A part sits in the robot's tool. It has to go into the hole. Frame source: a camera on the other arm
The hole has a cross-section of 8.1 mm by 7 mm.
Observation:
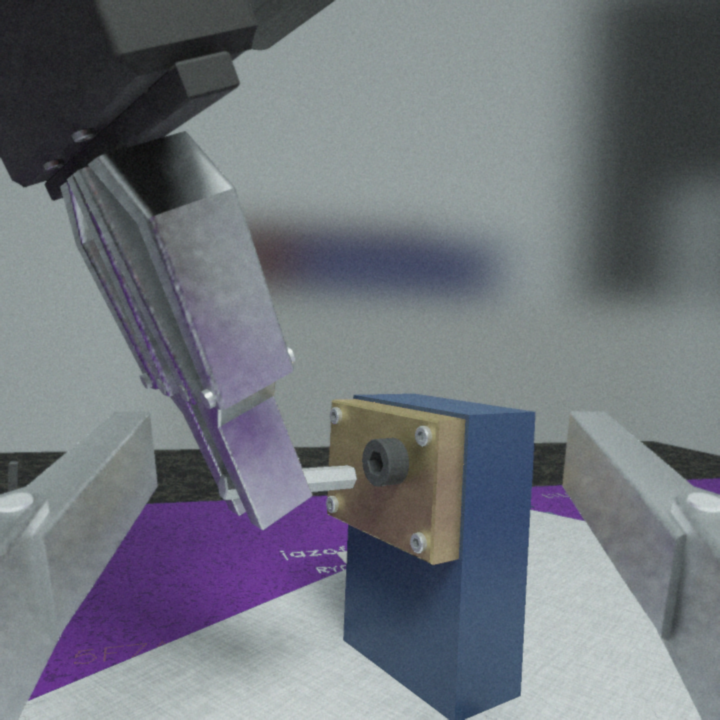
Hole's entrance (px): [375, 462]
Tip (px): [351, 476]
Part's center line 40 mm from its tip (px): [230, 486]
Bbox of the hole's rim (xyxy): [368, 451, 382, 474]
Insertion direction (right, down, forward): [0.82, 0.01, 0.57]
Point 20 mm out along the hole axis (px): [322, 467]
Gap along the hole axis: 10.5 mm
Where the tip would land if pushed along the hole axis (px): [378, 473]
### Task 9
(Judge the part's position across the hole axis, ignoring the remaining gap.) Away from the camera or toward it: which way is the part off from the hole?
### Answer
toward
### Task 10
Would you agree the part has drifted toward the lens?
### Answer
Yes
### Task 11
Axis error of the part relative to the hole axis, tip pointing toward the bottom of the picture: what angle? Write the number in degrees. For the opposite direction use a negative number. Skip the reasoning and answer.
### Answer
1
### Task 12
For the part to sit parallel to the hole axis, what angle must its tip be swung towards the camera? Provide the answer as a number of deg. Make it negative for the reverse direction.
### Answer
-2
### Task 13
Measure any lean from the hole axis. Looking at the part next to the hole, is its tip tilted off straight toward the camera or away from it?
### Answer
Its tip is tilted off toward the camera.
